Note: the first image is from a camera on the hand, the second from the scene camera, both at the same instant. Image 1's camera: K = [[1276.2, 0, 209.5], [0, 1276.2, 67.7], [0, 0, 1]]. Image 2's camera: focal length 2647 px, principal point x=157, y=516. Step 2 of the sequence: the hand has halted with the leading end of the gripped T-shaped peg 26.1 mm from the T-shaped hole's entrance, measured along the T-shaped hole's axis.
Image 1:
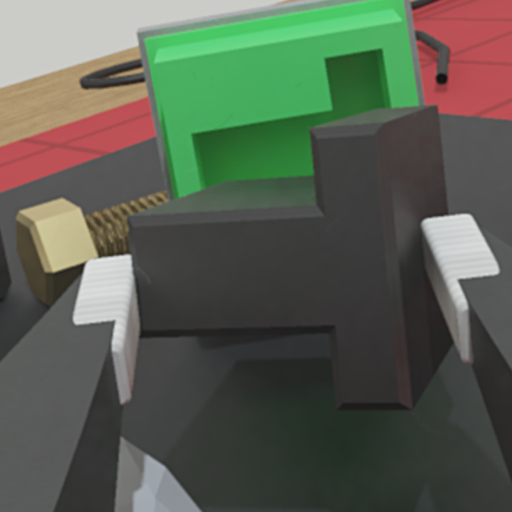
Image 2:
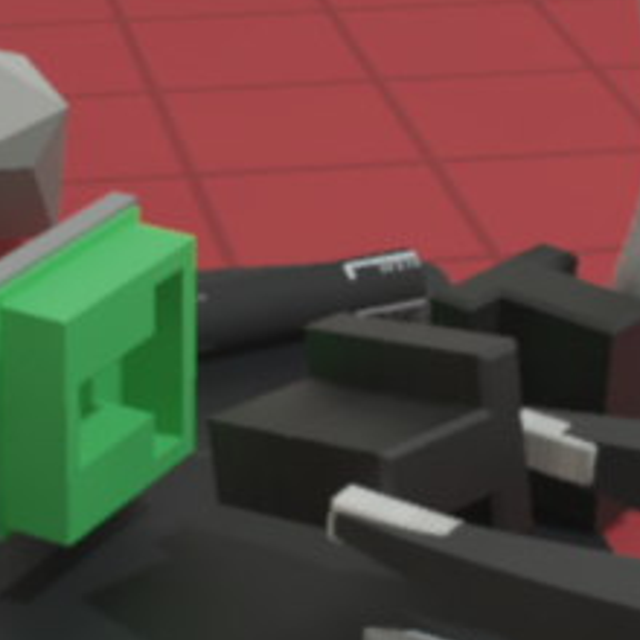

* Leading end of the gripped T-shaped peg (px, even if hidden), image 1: x=338, y=223
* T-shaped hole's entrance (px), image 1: x=297, y=161
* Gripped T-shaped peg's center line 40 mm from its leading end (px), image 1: x=261, y=271
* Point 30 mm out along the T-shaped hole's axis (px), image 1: x=309, y=218
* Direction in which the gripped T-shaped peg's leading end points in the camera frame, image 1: [0.32, -0.03, 0.95]
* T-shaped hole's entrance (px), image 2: x=132, y=389
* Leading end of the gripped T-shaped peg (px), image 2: x=278, y=431
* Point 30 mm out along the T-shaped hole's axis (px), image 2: x=287, y=431
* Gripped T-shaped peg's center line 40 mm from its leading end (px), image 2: x=455, y=467
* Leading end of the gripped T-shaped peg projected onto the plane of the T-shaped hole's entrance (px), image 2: x=145, y=395
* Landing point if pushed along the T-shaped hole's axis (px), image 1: x=325, y=173
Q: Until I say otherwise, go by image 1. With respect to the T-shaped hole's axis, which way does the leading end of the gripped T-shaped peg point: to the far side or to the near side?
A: Far side
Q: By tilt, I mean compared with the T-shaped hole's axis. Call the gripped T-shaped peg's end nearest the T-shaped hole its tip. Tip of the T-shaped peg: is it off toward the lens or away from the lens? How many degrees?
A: Away from the lens, 14°
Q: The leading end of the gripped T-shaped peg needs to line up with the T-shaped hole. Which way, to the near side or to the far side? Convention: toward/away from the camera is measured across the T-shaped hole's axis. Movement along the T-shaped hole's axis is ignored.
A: Near side
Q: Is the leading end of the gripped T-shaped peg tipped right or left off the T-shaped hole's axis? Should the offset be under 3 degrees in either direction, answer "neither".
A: Right
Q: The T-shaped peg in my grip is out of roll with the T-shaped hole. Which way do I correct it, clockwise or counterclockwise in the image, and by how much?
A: Counterclockwise, by 2°.
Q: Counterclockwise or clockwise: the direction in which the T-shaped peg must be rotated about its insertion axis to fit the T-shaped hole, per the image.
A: counterclockwise
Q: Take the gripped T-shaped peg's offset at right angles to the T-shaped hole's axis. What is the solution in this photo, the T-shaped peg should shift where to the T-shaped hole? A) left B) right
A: A
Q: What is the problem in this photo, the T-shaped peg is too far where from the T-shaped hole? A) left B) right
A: B
